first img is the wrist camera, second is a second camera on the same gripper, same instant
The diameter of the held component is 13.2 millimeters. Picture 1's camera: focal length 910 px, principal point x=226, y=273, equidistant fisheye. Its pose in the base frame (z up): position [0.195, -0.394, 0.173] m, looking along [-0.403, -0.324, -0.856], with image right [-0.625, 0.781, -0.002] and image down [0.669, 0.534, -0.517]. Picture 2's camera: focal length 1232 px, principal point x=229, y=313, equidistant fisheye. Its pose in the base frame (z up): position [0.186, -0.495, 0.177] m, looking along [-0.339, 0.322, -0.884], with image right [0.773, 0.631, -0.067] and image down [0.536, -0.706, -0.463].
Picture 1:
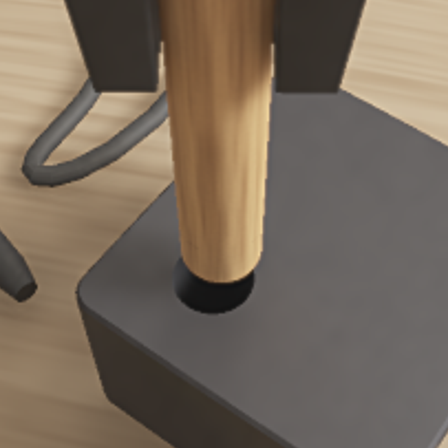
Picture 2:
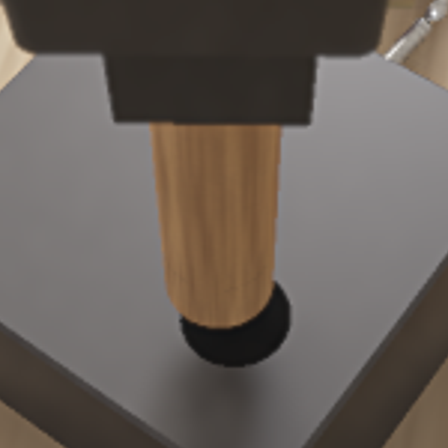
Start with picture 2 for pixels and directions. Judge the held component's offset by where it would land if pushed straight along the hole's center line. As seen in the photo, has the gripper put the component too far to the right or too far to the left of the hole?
It has put it too far to the left.

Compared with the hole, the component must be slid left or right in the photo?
Right

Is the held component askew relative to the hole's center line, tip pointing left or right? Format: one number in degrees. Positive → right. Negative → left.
-4

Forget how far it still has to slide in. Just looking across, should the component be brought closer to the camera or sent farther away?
closer

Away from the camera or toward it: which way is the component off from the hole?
away

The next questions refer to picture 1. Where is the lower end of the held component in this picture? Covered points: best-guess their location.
x=221, y=251

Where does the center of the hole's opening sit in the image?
x=213, y=277

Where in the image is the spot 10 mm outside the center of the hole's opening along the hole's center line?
x=212, y=245

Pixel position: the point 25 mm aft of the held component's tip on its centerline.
x=219, y=166

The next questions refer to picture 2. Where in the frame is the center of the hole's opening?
x=235, y=316

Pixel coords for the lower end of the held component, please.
x=219, y=285

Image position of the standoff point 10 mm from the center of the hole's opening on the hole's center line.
x=230, y=277

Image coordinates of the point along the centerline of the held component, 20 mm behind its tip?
x=217, y=195

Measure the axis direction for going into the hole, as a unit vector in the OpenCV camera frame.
[0.07, 0.46, 0.88]

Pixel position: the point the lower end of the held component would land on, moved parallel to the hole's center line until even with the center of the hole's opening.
x=222, y=307

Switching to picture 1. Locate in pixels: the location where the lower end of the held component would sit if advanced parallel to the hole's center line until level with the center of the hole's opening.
x=221, y=269

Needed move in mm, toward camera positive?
1.6 mm

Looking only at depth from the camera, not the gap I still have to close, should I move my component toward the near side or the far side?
Toward the near side.

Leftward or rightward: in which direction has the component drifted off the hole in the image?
Rightward

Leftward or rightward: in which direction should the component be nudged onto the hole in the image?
Leftward
